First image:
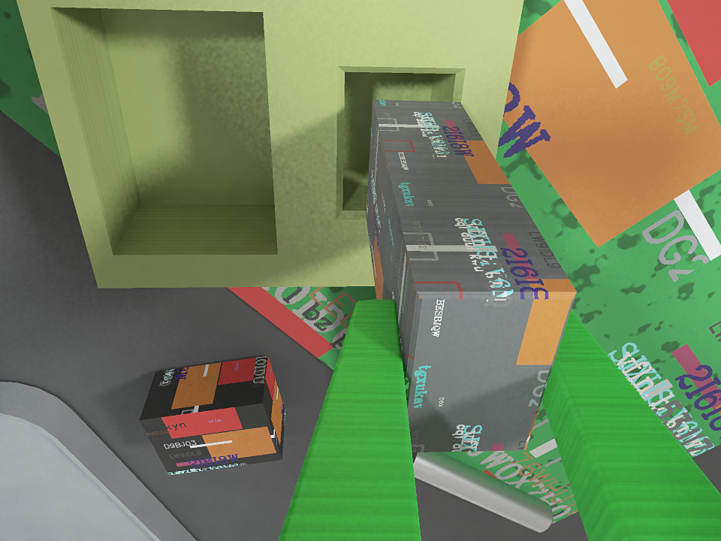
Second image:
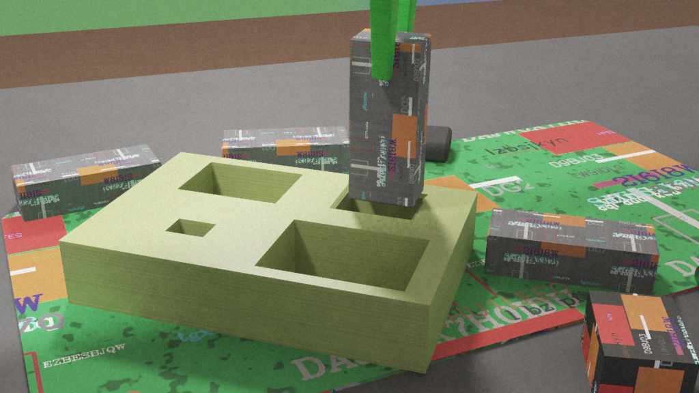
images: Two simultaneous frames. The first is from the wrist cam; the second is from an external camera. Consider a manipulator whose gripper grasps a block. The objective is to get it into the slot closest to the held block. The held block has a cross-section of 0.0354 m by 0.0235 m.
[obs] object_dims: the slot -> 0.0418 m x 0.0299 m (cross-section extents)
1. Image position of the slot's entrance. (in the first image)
[396, 149]

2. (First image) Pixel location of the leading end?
[410, 161]

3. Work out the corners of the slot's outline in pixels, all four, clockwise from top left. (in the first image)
[344, 74], [457, 75], [439, 214], [342, 213]

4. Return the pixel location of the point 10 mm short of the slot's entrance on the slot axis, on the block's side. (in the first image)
[400, 164]

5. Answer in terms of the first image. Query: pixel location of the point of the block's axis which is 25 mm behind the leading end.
[422, 202]

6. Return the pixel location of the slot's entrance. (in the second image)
[379, 201]

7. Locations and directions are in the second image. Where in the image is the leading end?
[386, 194]

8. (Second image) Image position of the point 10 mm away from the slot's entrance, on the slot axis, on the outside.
[380, 184]

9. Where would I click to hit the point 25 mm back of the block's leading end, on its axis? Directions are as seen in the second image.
[387, 151]

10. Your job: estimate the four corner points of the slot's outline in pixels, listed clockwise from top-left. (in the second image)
[350, 185], [423, 195], [410, 218], [333, 207]

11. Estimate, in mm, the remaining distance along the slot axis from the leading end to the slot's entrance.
2.3 mm

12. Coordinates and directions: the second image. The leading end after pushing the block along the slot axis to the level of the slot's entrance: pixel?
[386, 198]

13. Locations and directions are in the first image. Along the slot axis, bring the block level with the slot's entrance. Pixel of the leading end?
[409, 158]

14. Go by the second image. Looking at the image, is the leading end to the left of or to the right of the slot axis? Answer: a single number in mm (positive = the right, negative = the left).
+3.6

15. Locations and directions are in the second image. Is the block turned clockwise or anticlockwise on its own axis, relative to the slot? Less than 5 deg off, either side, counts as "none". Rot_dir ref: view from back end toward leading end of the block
none

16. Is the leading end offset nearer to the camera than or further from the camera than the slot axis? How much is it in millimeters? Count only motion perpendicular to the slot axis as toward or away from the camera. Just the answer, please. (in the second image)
3.1 mm further

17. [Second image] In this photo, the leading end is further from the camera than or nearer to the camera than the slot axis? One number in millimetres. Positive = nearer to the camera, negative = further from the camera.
-3.1
